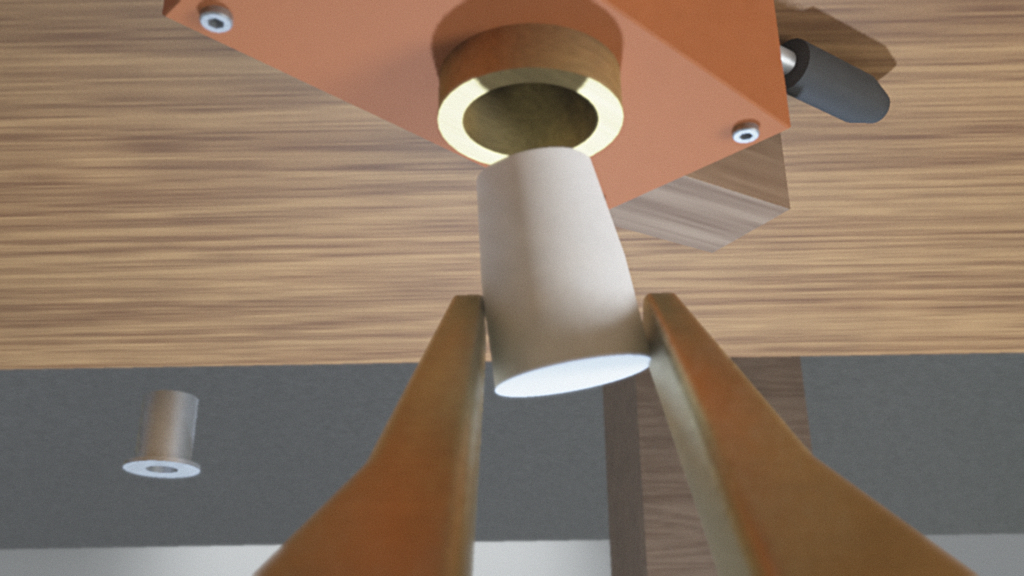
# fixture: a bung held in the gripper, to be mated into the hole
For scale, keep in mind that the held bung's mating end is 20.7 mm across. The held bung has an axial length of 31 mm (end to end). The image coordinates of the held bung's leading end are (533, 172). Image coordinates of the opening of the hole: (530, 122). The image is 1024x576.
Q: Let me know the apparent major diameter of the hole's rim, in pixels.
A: 137
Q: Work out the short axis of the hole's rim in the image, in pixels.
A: 74
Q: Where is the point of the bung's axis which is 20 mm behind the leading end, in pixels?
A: (559, 303)
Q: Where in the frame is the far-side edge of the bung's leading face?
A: (532, 193)
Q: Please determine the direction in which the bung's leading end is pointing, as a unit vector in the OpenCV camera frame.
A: [-0.18, -0.95, 0.27]
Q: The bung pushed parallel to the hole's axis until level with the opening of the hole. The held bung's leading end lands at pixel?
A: (532, 110)
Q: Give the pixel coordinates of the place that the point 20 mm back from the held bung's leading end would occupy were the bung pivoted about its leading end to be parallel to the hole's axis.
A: (536, 299)
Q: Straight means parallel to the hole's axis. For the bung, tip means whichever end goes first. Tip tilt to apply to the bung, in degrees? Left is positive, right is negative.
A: -9°
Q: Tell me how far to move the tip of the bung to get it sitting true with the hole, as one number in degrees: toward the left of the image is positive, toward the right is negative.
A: -9°
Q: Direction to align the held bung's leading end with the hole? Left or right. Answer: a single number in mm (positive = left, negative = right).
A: 0.3
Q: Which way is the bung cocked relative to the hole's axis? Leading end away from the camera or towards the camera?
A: Towards
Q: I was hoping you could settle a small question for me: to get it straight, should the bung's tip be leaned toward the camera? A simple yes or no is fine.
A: No
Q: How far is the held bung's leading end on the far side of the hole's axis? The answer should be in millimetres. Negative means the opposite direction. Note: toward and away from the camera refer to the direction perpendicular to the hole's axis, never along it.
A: -3.1
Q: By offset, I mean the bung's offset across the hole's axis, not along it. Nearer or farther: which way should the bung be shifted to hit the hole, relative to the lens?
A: Farther
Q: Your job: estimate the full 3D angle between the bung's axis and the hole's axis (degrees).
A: 12
